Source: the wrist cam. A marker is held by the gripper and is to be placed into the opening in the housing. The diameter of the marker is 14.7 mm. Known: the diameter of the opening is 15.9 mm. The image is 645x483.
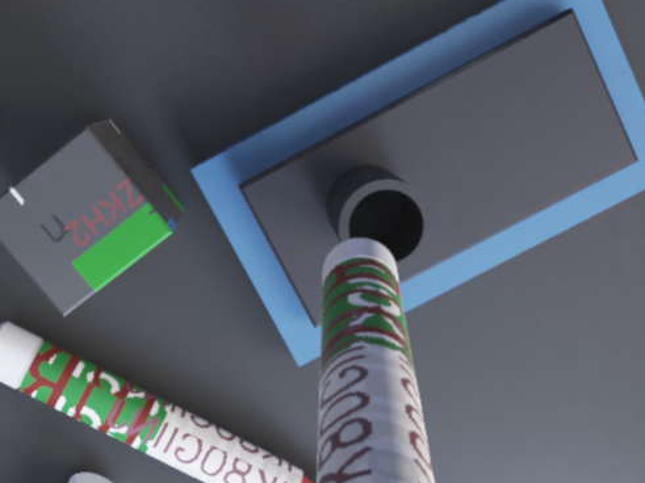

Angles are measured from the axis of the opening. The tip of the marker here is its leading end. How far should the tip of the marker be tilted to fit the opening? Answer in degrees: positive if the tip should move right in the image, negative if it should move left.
-5°

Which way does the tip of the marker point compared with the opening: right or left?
Right

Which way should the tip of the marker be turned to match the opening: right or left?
Left

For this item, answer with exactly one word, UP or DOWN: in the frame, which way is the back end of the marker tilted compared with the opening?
DOWN

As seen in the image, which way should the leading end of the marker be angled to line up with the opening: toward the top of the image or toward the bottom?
bottom

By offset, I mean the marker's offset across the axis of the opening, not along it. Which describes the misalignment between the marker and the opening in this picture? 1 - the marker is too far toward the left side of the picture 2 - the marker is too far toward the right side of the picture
1

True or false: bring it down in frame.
False

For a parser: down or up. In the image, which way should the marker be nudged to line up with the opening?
up

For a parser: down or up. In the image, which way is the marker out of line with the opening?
down
